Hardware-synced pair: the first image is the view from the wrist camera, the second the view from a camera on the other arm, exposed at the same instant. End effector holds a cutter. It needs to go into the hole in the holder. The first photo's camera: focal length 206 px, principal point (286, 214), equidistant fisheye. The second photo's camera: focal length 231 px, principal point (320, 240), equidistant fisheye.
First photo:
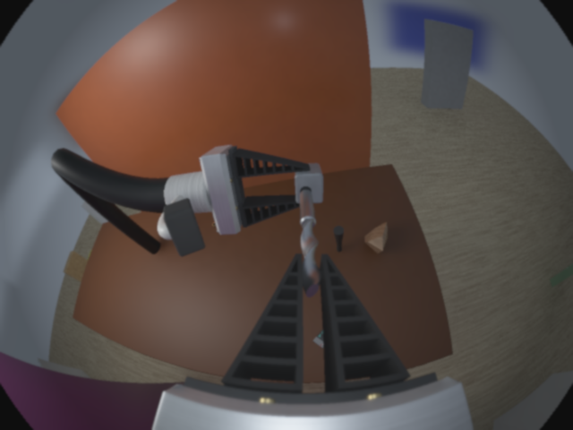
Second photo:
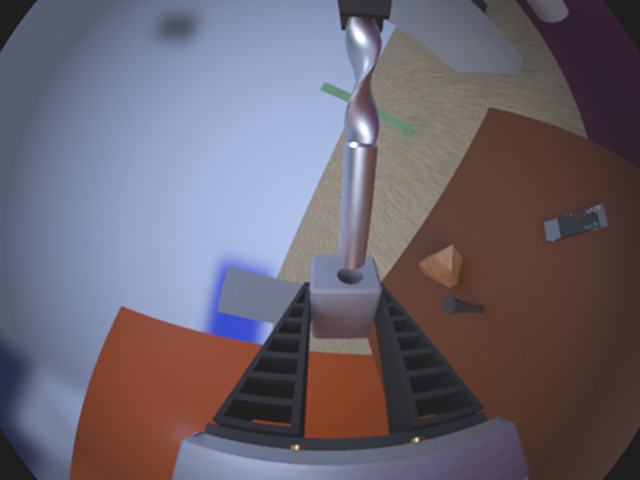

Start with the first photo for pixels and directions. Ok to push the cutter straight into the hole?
Yes. It's lined up and straight, so slide it straight in.
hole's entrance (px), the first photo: (305, 191)
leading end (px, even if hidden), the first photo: (305, 194)
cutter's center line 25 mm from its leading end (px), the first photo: (306, 205)
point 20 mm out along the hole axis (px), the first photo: (306, 199)
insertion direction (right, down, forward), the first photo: [0.05, -0.50, 0.86]
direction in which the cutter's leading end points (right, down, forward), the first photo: [0.05, -0.50, 0.86]
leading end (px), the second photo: (351, 262)
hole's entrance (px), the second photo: (350, 275)
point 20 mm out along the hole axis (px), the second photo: (353, 241)
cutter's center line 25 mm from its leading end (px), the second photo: (355, 216)
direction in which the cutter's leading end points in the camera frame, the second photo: [0.00, 0.84, 0.54]
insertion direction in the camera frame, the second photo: [0.00, 0.84, 0.55]
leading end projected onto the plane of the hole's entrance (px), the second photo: (350, 275)
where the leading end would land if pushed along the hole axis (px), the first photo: (305, 191)
